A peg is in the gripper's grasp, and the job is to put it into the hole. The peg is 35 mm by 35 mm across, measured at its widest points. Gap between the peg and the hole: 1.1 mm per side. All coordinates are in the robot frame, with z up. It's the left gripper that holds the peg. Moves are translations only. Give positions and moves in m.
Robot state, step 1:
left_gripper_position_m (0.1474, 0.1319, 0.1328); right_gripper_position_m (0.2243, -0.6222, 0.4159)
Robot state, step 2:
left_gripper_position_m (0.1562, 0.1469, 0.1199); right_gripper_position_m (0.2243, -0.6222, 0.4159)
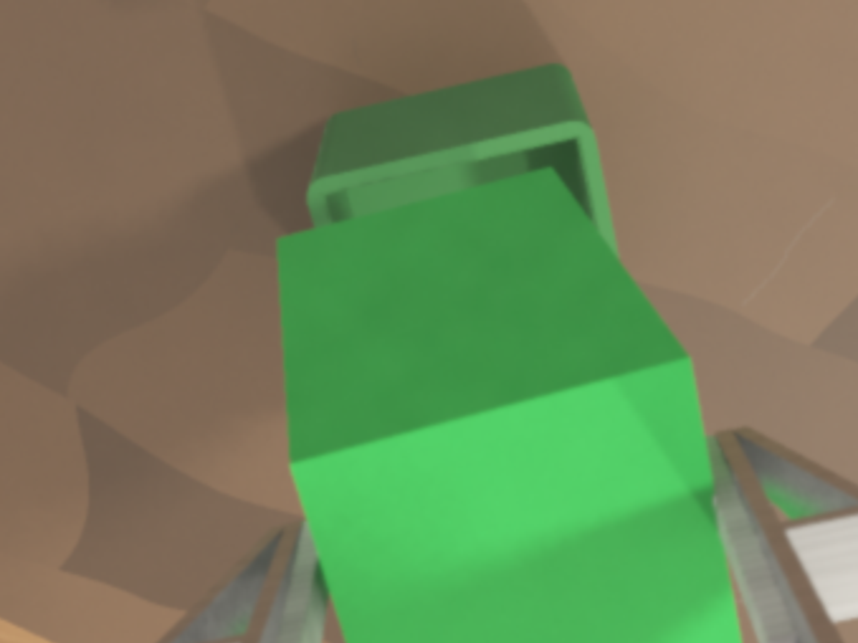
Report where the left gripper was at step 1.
(0.1474, 0.1319, 0.1328)
